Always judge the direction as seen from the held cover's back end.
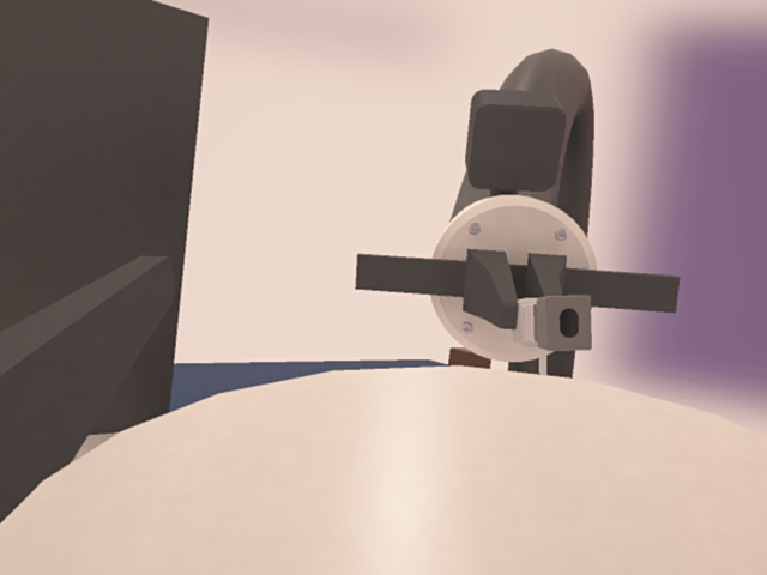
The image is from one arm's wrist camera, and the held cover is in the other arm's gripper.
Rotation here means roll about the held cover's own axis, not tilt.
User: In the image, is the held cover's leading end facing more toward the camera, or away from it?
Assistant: Toward
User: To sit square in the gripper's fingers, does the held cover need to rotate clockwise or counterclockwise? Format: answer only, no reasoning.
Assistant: Counterclockwise
